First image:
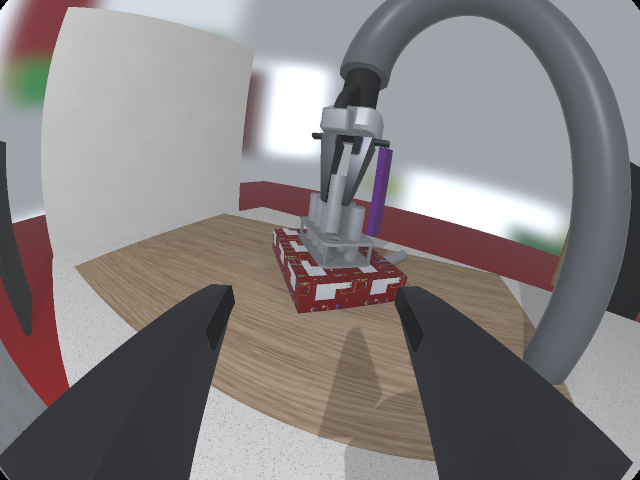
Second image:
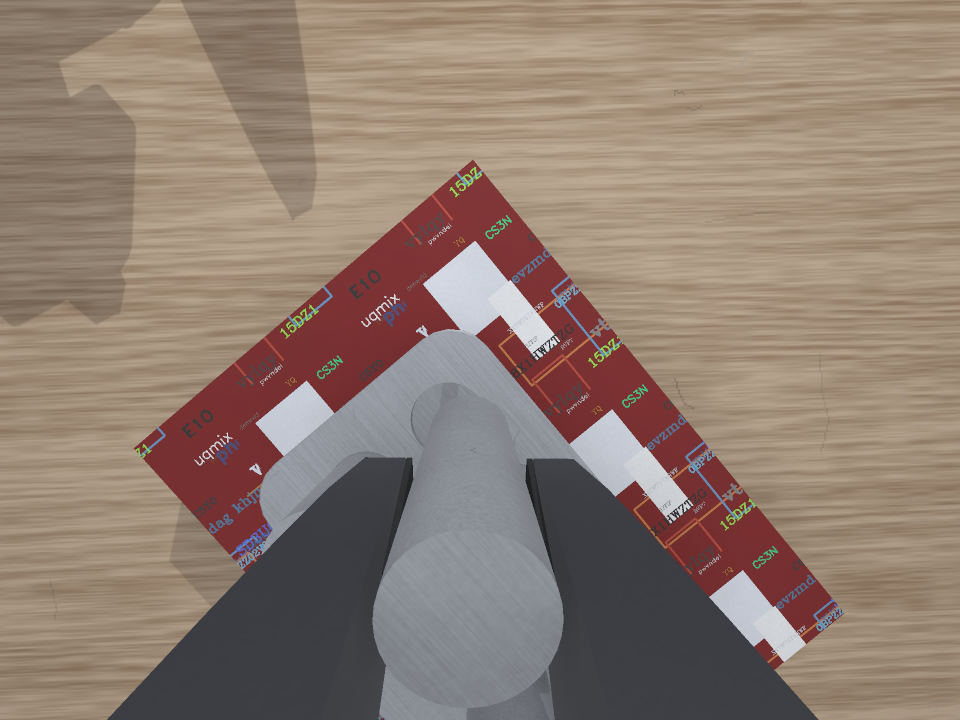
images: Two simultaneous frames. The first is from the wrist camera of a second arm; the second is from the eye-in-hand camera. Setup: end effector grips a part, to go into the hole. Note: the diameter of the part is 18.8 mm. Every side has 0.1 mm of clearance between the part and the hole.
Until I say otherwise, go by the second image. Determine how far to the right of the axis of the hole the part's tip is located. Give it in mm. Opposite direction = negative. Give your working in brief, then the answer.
Tip at [469, 434], hole at [448, 419]
Gap along the axis ≈ 7.8 mm
Pushed straight in, it lands at [469, 428]
Its miss has a component of 21.3 px right
Scale that way ≈ 3.97 px/mm
Offset = 21.3 / 3.97 = 5.4 mm
Answer: 5.4

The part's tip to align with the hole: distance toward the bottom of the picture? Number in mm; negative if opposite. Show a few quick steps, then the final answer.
Tip at [469, 434], hole at [448, 419]
Gap along the axis ≈ 7.8 mm
Pushed straight in, it lands at [469, 428]
Its miss has a component of 8.2 px toward the bottom of the picture
Scale that way ≈ 3.93 px/mm
Offset = 8.2 / 3.93 = 2.1 mm
Answer: -2.1

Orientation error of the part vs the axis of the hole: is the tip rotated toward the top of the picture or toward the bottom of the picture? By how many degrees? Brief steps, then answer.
Tip at [469, 434]
50 mm back along its center line: [468, 531]
If it were straight, that would be at [468, 509]
The difference has a component of 21.8 px toward the bottom of the picture
At about 7.18 px/mm, that's 21.8 / 7.18 = 3.0 mm
Its back end leans asin(3.0 / 50) = 3° that way, so its tip points toward the top of the picture
Answer: 3° up
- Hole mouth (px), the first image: [333, 238]
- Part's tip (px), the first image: [330, 230]
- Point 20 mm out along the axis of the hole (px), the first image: [335, 222]
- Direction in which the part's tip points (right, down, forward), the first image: [-0.13, 0.95, 0.28]
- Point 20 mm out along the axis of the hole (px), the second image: [444, 436]
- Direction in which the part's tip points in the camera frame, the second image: [-0.02, -0.12, 0.99]
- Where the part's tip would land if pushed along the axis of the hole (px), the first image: [330, 236]
